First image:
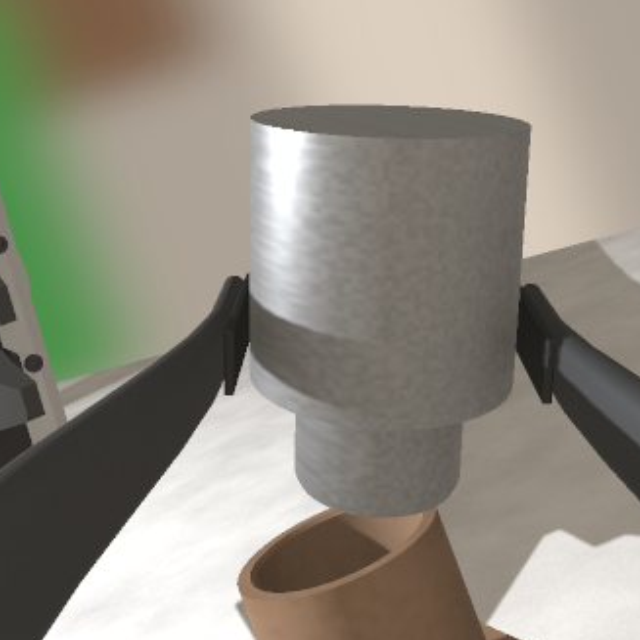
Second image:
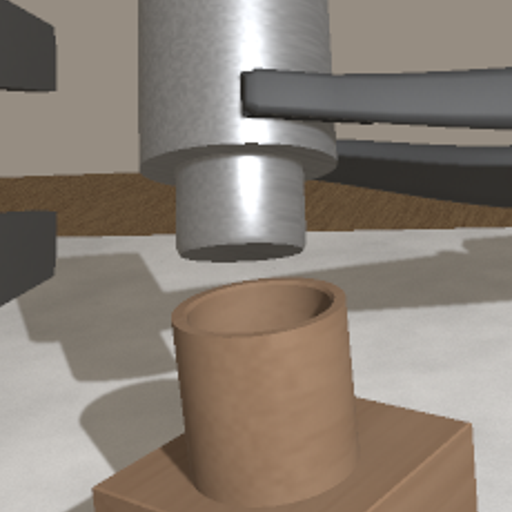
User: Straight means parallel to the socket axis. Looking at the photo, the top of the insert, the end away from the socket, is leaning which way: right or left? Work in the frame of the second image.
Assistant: right

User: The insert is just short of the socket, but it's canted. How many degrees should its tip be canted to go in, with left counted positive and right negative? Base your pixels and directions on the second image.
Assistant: -4°

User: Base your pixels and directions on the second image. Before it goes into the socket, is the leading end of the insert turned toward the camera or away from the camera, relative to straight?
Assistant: toward

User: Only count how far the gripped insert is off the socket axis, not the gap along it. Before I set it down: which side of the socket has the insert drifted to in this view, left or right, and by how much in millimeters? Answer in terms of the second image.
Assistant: Left, 2 millimeters

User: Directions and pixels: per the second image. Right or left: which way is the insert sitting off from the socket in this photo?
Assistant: left

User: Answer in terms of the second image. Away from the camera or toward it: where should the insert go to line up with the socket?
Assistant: Toward it
